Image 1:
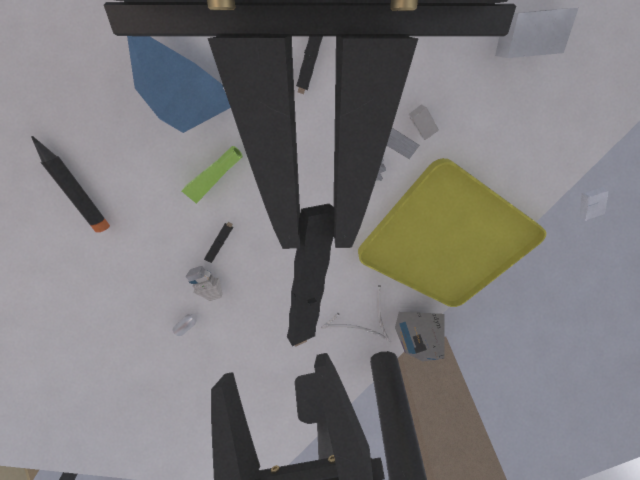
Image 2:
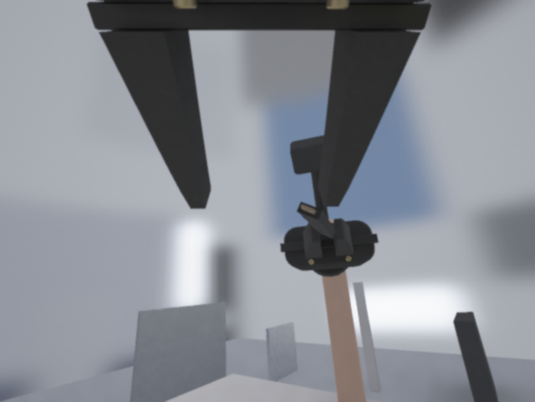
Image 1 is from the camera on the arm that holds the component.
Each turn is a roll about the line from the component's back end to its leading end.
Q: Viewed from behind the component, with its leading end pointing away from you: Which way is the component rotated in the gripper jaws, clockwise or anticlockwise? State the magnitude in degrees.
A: Anticlockwise, 30 degrees
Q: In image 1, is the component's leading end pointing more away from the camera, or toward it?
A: Away
